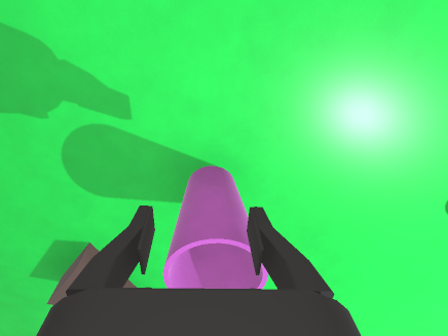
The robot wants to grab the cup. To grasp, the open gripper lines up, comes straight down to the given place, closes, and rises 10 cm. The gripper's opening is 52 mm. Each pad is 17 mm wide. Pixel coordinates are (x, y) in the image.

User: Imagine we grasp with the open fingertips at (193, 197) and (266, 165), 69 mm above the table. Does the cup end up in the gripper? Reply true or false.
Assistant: false
